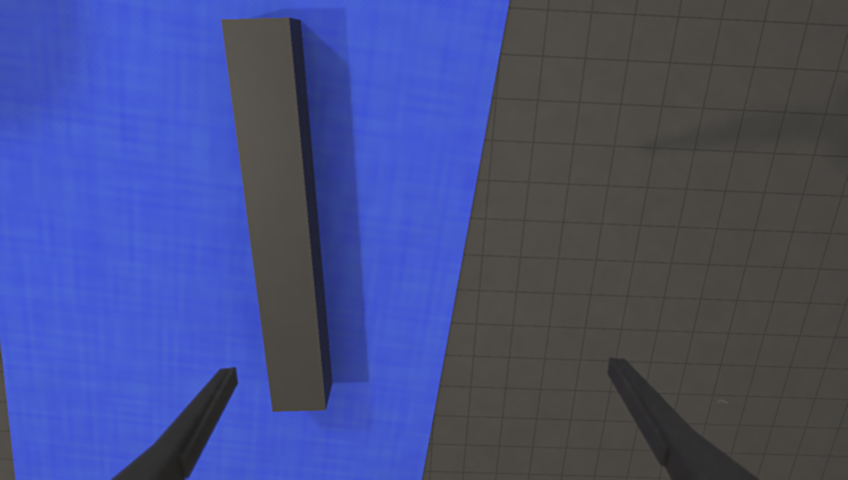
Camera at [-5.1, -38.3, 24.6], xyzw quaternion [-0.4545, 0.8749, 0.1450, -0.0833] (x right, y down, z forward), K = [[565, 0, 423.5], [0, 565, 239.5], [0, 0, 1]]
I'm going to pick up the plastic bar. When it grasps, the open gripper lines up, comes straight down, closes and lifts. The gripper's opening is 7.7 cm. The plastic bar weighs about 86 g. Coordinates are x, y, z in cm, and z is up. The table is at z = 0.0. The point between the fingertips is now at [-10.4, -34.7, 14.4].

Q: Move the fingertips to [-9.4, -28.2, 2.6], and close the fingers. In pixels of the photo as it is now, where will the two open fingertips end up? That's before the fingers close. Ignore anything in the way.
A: [185, 280] and [369, 276]

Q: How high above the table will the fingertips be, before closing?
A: 2.6 cm

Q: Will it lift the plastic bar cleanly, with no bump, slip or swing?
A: No.
